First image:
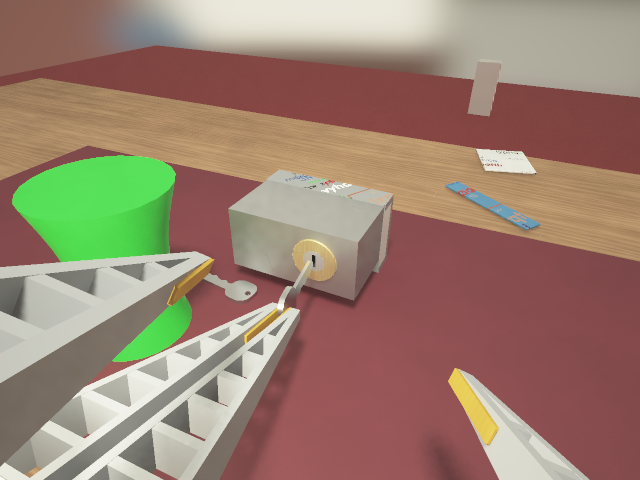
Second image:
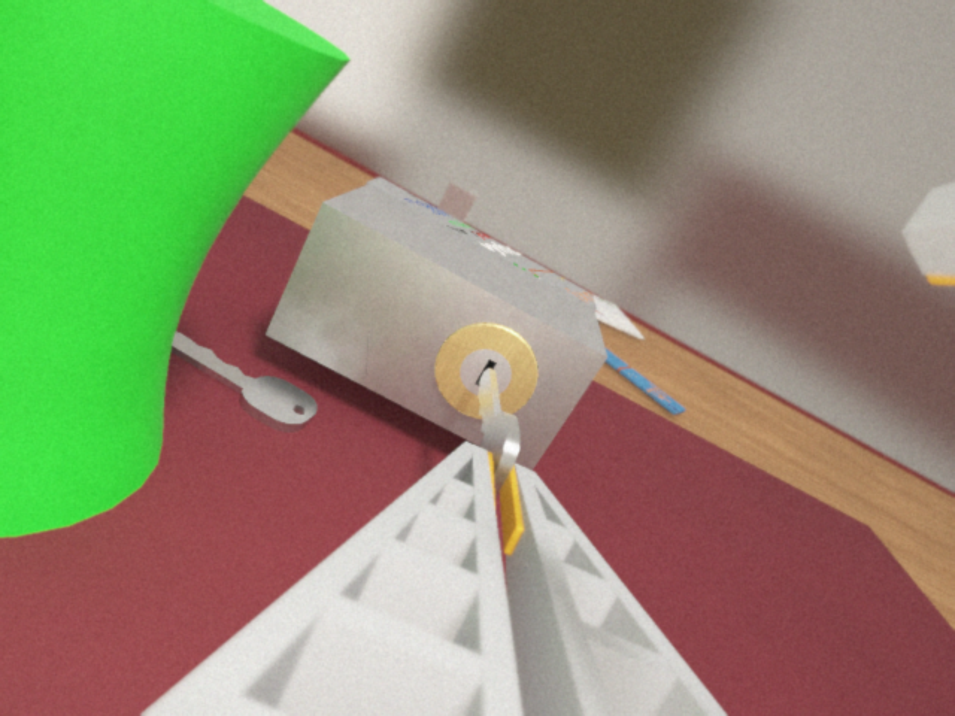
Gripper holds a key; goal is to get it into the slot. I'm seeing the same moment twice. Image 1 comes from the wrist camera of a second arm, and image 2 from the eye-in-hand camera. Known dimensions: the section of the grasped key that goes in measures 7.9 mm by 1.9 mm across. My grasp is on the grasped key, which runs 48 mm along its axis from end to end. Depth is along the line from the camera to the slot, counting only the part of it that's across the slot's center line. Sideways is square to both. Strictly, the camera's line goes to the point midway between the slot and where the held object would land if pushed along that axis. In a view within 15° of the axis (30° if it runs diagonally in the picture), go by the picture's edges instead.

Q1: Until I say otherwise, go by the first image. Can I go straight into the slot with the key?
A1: No. Tilt the key's rear end 7 degrees to the left and 5 degrees away from the viewer, pivoting on its leading end. Roll it 4 degrees clockwise, as seen from its rear end. Then slide it straight in.
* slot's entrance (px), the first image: (313, 261)
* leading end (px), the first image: (311, 263)
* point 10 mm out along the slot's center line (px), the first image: (305, 270)
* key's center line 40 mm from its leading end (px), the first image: (286, 307)
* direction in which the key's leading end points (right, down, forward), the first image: [0.29, -0.51, 0.81]
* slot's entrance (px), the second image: (485, 373)
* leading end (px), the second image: (485, 377)
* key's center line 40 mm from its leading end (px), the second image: (494, 461)
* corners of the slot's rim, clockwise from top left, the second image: (489, 358), (497, 362), (482, 387), (474, 383)
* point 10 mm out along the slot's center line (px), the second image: (482, 388)
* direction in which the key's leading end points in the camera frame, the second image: [-0.03, -0.39, 0.92]
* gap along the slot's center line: 3.0 mm
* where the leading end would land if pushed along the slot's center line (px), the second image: (486, 372)
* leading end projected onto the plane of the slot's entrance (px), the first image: (313, 260)
